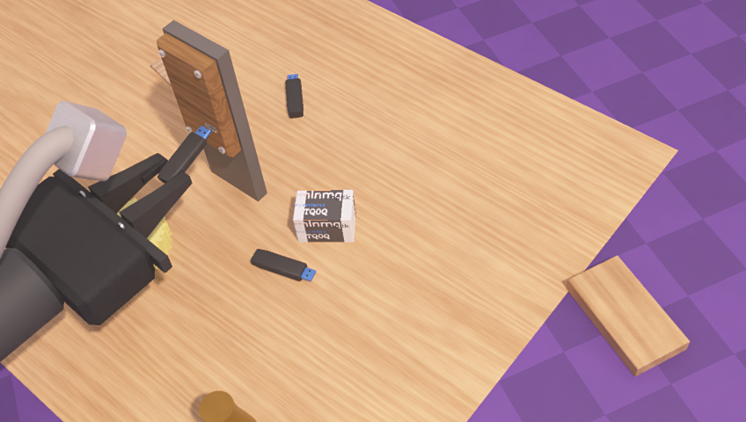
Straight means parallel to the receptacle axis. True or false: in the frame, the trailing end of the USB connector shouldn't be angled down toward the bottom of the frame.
True

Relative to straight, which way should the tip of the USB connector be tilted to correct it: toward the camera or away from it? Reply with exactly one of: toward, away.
away

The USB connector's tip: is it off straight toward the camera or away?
Toward, by 3.8°.

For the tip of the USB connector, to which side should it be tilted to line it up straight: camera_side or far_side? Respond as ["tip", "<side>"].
["tip", "far_side"]

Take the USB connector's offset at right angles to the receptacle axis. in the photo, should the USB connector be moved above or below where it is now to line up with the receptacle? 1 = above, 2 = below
2

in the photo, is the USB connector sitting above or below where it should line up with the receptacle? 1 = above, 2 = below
1

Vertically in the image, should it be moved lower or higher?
Lower

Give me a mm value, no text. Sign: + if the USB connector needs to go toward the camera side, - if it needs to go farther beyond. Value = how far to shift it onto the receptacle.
2.5

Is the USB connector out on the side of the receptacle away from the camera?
Yes

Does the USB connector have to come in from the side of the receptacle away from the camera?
Yes
